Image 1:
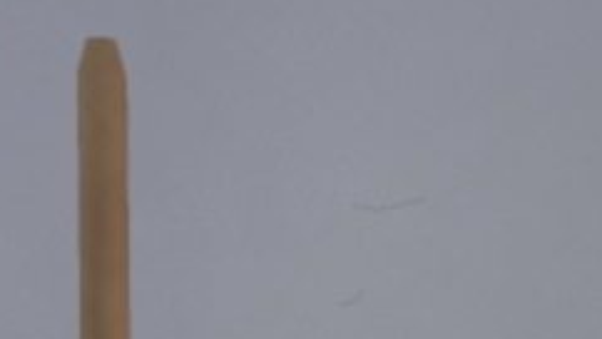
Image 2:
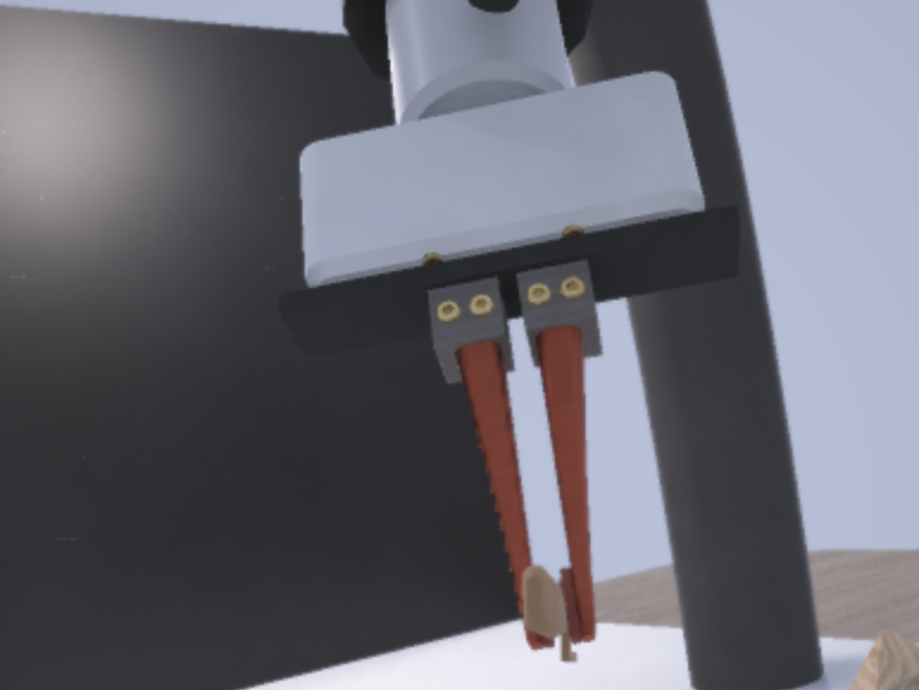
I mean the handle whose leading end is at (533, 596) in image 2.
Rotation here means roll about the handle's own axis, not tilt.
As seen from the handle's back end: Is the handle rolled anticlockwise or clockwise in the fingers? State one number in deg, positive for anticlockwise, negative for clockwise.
7.7
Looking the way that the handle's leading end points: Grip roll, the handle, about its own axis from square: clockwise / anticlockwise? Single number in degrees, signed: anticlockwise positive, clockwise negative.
7.7
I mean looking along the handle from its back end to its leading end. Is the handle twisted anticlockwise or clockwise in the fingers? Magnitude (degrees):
7.7° anticlockwise
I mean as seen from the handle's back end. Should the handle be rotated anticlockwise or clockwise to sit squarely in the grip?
clockwise
